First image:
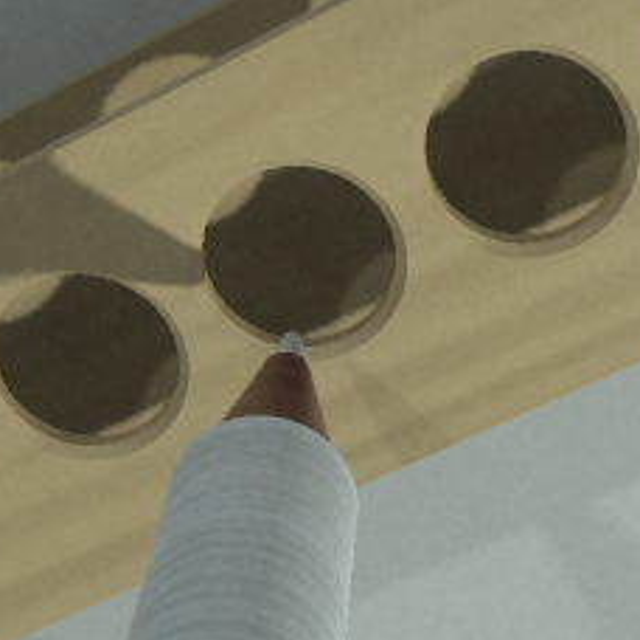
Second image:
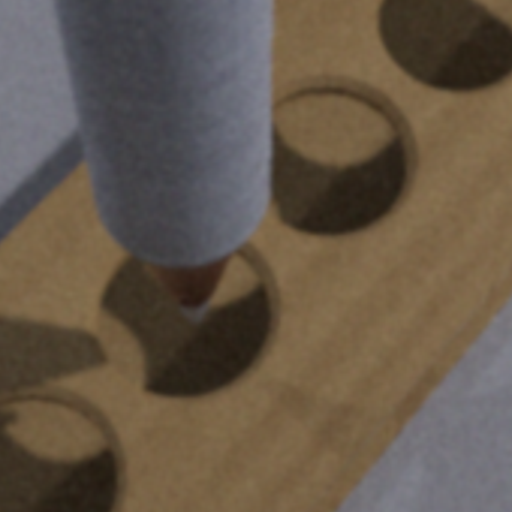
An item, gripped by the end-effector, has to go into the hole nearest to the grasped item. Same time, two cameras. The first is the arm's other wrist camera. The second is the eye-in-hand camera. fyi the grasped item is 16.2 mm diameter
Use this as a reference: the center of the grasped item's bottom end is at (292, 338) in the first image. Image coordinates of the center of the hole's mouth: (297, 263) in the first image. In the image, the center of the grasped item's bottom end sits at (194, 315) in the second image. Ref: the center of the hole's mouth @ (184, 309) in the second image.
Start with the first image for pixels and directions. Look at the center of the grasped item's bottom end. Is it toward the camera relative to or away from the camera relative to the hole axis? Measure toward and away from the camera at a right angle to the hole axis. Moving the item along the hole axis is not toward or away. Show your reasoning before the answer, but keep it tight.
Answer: The first image: leading end at (292, 338), hole at (297, 263)
The second image: leading end at (194, 315), hole at (184, 309)
Let g be the gap along the axis, d the offset away from the first image's camera, and s the offset to the right in the first image
s ≈ 0.7 mm
In the first image it looks 7.5 mm out along the axis: 0.41 g + 0.91 d = 7.5
In the second image it looks -0.7 mm out along the axis: 0.32 g - 0.94 d + 0.11 s = -0.7
Solving: g = 9.4 mm, d = 4.0 mm
Final answer: Away

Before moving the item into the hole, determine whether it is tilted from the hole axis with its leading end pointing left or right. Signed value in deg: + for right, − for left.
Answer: 1

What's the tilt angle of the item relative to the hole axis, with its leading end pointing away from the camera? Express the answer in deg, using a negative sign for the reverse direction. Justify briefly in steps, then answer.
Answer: If it were straight, the item would be seen about 26° from end-on
It's seen about 24° from end-on
Its back end leans 26 - 24 = 2° toward the camera, so its leading end points away from the camera
Final answer: 2
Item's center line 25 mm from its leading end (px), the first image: (271, 452)
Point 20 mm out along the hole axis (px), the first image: (283, 349)
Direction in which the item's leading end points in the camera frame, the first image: [0.05, -0.45, 0.89]
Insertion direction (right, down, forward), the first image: [0.04, -0.48, 0.87]
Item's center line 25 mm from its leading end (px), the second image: (186, 225)
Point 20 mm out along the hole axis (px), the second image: (179, 248)
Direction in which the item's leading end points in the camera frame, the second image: [-0.10, 0.50, 0.86]
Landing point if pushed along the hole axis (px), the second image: (196, 341)
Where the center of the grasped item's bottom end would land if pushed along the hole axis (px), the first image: (298, 299)

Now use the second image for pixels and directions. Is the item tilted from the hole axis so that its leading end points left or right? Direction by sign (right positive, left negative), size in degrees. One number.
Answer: 1
